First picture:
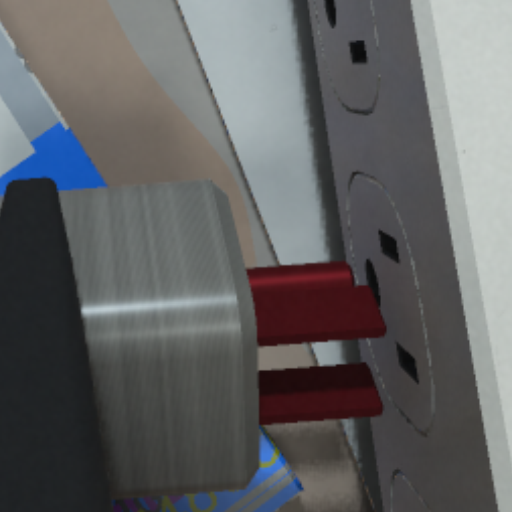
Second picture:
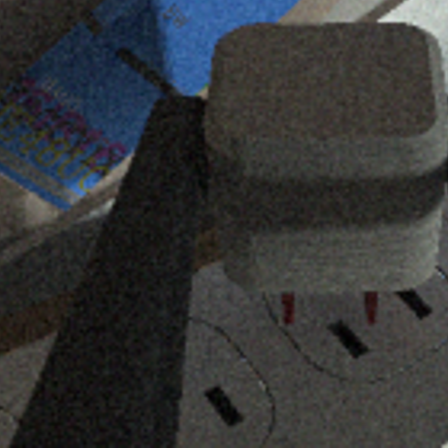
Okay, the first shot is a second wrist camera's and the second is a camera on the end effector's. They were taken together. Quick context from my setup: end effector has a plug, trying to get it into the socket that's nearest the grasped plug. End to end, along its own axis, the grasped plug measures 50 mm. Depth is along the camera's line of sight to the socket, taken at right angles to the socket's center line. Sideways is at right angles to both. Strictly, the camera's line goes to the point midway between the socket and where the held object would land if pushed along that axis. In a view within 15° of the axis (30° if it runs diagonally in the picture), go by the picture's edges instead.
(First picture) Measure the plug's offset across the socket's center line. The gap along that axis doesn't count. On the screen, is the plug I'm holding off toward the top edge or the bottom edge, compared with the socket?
bottom

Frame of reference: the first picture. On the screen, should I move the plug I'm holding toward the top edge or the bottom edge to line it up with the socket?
top

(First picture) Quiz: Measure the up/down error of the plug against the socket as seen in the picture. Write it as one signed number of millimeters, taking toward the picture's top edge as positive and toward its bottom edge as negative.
-2 mm

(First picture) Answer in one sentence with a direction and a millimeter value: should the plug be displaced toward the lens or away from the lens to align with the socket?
It should be displaced 5 mm toward the lens.
